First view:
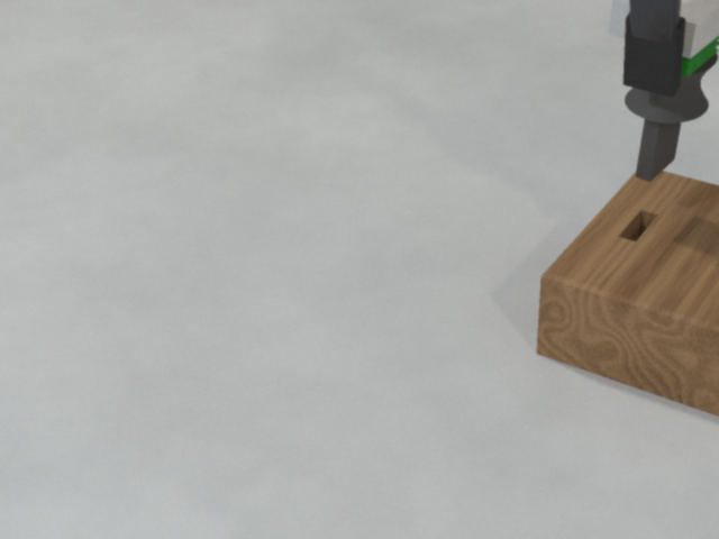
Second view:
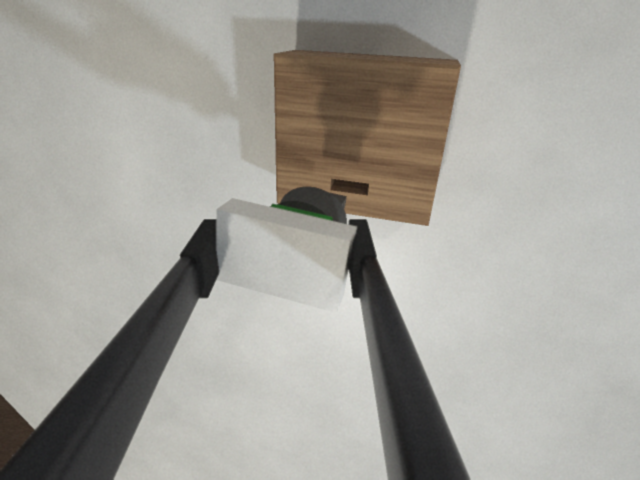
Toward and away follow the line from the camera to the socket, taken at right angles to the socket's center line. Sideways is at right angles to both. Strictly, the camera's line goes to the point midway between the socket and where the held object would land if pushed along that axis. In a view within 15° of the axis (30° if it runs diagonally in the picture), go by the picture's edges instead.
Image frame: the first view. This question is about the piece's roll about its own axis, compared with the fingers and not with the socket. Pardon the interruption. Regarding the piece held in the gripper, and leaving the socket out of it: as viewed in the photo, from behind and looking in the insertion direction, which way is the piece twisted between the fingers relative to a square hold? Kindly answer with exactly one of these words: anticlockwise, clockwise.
clockwise

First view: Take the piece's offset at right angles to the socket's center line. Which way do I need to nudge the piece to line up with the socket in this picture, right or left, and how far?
Left, 3 mm

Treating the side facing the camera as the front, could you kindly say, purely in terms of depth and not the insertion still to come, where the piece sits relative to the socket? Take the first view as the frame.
Behind it

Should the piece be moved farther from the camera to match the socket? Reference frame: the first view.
No

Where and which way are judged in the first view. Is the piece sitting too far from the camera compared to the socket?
Yes

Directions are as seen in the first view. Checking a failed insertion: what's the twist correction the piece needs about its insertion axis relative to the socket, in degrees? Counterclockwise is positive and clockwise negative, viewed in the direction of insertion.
4.3°

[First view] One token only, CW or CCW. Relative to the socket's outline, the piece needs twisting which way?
CCW

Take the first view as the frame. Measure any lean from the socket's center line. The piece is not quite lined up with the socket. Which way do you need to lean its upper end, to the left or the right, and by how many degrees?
To the left, 2.9°

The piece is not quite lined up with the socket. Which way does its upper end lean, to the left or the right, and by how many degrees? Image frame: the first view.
To the right, 2.9°
